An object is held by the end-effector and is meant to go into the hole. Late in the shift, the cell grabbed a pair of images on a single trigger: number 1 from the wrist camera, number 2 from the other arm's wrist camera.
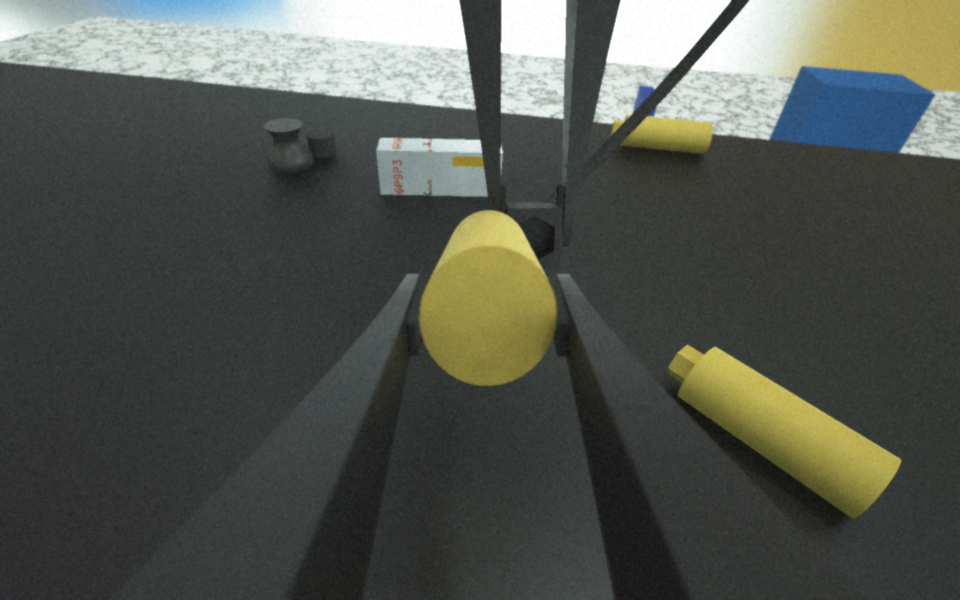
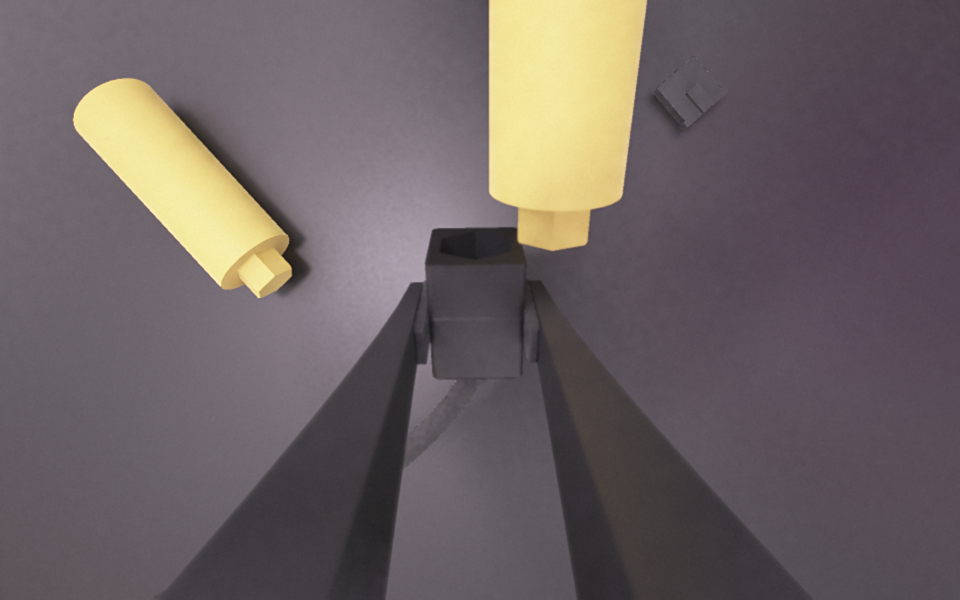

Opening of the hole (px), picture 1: (534, 239)
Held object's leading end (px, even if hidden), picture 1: (487, 248)
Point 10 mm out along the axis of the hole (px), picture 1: (537, 244)
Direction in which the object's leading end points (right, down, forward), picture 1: [0.02, -0.28, 0.96]
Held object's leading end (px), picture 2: (551, 237)
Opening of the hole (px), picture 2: (475, 244)
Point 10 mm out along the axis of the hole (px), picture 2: (474, 191)
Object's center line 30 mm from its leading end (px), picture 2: (562, 62)
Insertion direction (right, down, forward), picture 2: [0.01, 0.89, 0.46]
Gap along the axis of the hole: 0.1 mm
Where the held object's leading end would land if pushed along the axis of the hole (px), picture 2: (551, 238)
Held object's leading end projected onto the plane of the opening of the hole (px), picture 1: (487, 248)

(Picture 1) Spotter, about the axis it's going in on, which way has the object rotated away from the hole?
Clockwise

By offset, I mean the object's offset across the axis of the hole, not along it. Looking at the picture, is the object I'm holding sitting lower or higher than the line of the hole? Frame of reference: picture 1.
lower

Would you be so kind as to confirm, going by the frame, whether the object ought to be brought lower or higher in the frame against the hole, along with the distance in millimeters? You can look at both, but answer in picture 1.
Higher, 2.9 mm

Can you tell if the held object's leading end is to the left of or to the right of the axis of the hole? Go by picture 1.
Left

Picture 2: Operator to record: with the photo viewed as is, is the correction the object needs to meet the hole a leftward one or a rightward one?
Leftward

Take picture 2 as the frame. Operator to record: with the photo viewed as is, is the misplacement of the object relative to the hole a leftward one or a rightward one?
Rightward
